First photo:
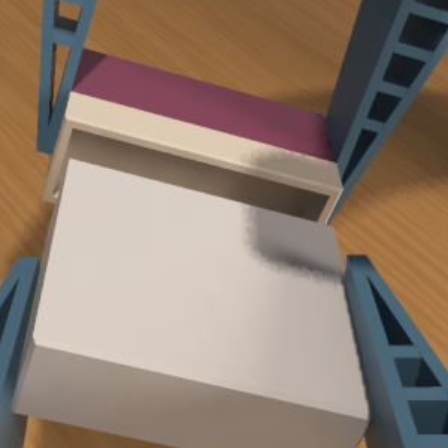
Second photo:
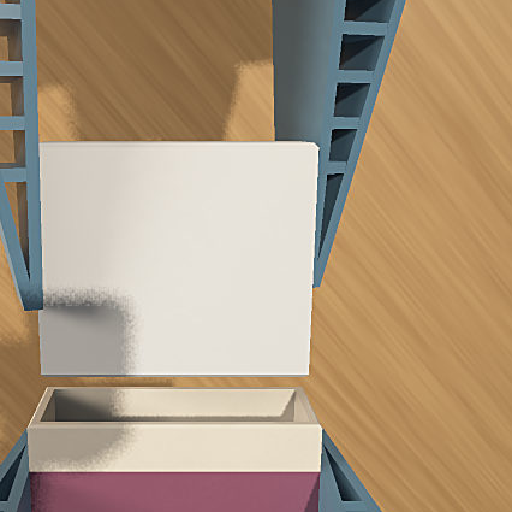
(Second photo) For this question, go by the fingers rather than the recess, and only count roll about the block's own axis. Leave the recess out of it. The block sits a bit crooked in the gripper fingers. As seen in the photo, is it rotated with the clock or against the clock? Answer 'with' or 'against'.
with

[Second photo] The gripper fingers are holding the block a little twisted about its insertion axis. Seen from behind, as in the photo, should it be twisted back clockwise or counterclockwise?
Counterclockwise
